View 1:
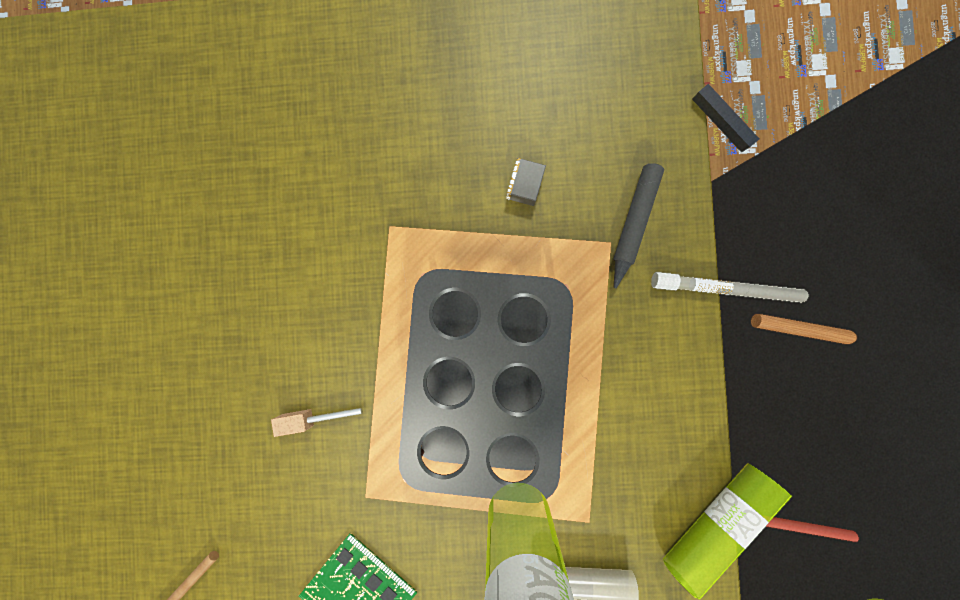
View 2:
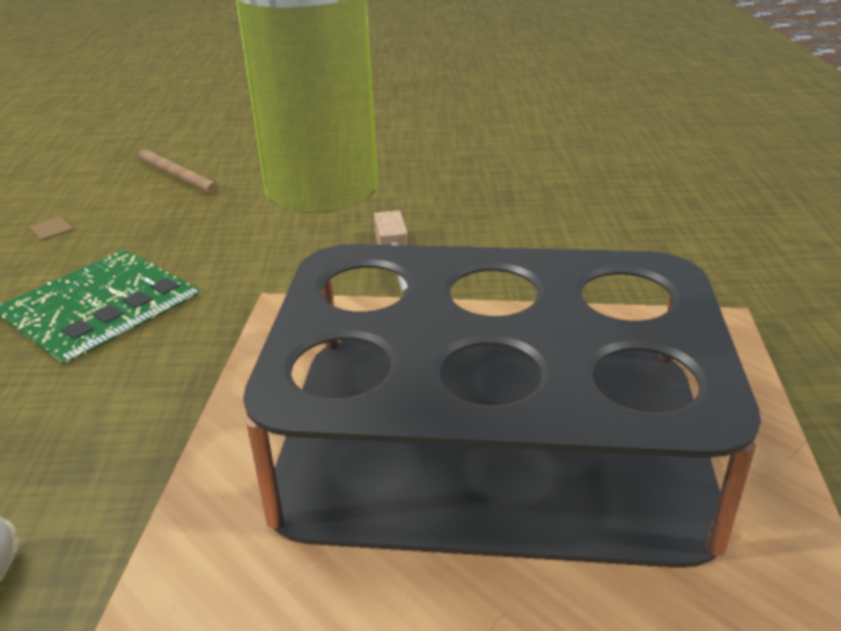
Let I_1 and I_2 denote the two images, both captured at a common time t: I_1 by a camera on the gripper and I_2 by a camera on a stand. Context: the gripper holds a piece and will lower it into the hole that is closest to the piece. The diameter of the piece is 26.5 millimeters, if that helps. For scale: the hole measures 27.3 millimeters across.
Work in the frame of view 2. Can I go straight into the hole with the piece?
Yes. It's lined up and straight, so slide it straight in.
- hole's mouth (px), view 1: (512,460)
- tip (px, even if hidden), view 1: (518,512)
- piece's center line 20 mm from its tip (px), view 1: (522,543)
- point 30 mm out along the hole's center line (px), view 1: (515,486)
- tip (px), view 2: (322,190)
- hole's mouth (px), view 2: (340,363)
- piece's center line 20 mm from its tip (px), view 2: (313,107)
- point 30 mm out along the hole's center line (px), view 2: (331,268)
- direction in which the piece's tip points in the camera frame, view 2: [0.03, 0.83, 0.56]
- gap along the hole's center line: 51.8 mm
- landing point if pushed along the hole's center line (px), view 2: (340,363)
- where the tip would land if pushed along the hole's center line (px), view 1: (513,460)
